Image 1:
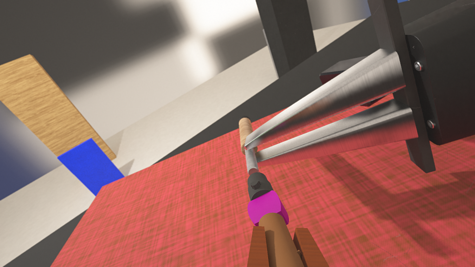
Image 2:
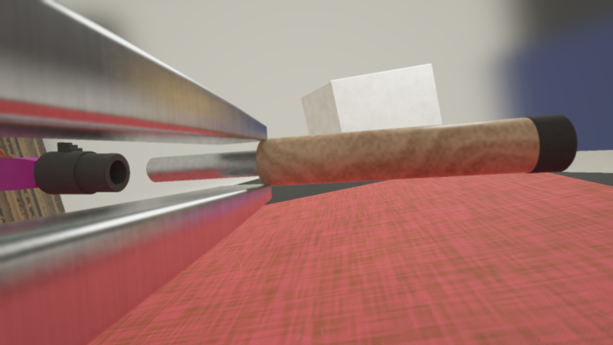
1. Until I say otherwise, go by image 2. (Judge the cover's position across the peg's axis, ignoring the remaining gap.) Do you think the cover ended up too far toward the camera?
Yes
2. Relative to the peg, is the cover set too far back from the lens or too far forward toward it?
Too far forward toward the lens, 1.3 mm.
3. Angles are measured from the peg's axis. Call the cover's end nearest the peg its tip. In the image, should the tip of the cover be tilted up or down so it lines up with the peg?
up
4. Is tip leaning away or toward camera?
away
